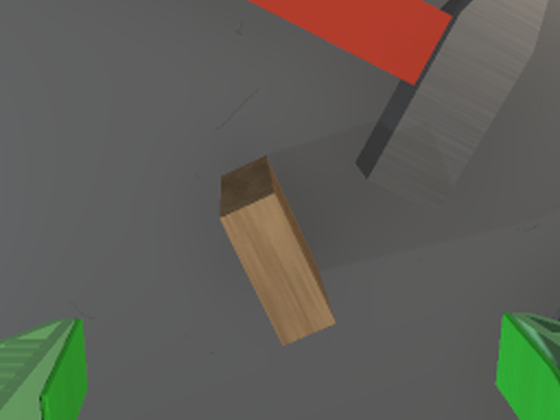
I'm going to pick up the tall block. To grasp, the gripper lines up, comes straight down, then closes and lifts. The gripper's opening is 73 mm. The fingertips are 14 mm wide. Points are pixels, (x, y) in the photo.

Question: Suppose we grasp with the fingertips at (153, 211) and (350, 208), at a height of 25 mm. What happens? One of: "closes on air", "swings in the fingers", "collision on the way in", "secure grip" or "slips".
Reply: secure grip
